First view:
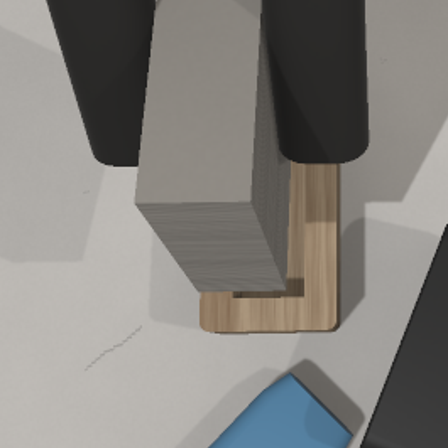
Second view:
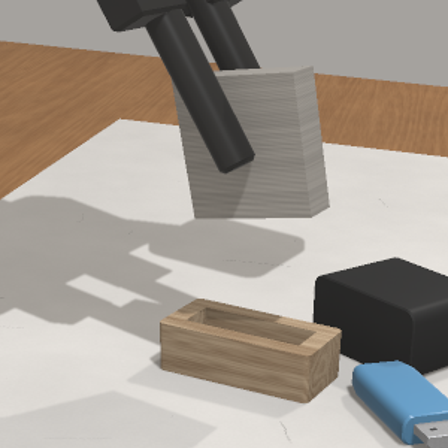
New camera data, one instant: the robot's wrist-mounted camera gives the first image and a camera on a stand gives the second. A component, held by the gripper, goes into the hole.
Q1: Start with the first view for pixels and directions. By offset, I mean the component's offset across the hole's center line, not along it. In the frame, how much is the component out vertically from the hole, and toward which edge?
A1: 2.0 mm, toward the bottom edge

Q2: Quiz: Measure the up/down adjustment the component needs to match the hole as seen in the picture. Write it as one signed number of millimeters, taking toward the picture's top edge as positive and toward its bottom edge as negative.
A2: +2.0 mm

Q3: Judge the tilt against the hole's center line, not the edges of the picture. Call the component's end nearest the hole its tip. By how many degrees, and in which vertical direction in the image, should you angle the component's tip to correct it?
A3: 11° up

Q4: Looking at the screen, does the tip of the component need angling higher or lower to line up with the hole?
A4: Higher

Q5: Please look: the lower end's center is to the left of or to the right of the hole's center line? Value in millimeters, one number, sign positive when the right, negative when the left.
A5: 0.9

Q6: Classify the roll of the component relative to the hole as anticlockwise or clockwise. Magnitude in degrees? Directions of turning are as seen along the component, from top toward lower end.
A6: 0 degrees
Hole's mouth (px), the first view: (270, 199)
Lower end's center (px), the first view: (248, 176)
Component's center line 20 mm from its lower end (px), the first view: (228, 124)
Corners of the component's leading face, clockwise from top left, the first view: (214, 72), (294, 71), (286, 290), (198, 292)
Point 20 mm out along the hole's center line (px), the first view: (256, 181)
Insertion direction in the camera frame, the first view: [-0.02, 0.25, 0.97]
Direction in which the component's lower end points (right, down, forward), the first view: [-0.01, 0.43, 0.90]
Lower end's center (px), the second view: (262, 213)
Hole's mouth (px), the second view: (251, 325)
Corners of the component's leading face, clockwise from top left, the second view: (194, 219), (216, 208), (329, 207), (311, 217)
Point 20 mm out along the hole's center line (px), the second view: (253, 263)
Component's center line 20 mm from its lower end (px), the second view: (252, 143)
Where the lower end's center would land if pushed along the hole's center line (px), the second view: (258, 326)
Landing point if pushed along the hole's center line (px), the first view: (274, 209)
